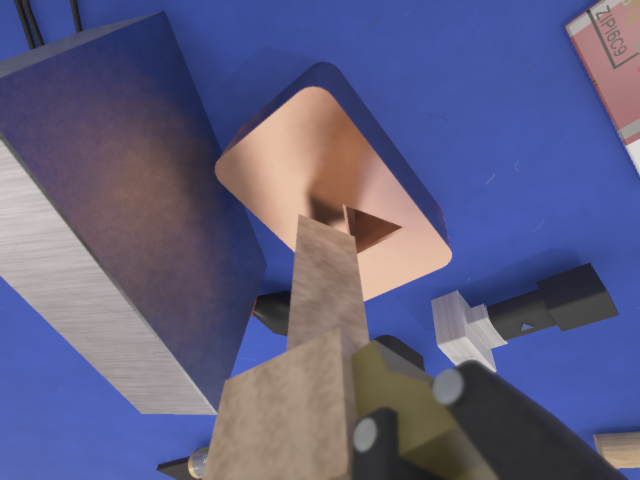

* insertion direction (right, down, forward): [0.11, -0.64, 0.76]
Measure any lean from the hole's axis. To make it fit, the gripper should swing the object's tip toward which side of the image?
Right
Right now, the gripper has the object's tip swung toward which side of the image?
Left
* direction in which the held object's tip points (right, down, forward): [-0.01, -0.56, 0.83]
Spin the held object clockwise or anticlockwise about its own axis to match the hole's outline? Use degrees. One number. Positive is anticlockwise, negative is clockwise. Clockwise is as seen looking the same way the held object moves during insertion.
5
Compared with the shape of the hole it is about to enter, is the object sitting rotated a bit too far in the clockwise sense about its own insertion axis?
Yes
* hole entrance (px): (366, 230)
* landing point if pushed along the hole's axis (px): (321, 226)
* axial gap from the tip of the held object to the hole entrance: 8 mm
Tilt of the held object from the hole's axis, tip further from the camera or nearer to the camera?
further
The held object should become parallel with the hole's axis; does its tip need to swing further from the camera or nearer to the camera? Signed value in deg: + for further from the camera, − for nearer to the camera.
-7
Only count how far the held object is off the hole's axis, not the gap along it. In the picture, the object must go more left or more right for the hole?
More right
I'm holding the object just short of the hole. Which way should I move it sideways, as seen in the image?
Right.
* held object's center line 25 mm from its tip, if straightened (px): (309, 288)
